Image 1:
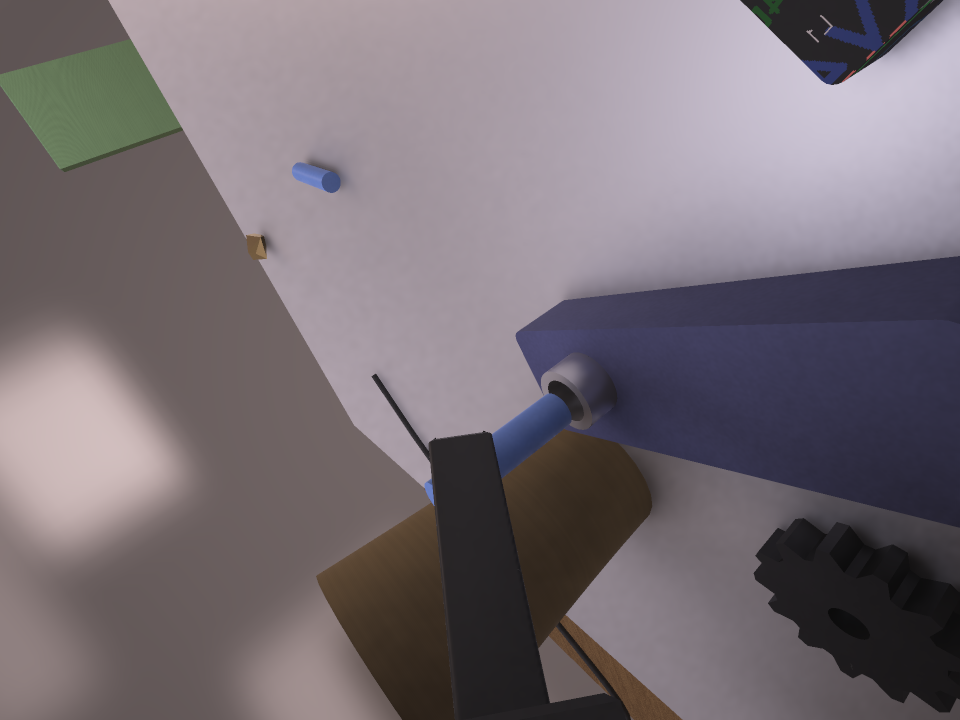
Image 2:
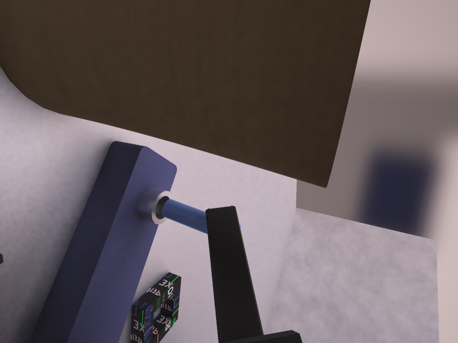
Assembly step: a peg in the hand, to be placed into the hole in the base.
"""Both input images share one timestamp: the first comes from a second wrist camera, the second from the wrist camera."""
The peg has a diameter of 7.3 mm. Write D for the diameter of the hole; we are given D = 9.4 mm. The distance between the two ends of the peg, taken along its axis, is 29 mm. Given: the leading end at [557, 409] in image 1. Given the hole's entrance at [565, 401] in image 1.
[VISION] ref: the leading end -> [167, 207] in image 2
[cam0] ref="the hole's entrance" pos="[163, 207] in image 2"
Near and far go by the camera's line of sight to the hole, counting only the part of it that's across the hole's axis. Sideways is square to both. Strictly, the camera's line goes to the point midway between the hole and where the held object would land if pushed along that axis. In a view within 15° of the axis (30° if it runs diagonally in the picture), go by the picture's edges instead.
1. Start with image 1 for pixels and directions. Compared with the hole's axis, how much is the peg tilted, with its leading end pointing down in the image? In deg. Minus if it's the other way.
+1
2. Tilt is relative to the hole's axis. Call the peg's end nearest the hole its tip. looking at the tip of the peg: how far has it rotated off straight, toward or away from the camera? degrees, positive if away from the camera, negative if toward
+6°
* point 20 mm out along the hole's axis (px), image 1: [487, 462]
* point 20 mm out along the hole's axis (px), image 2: [208, 220]
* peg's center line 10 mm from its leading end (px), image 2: [189, 216]
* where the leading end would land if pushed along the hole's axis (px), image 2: [162, 206]
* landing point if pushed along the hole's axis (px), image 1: [565, 403]
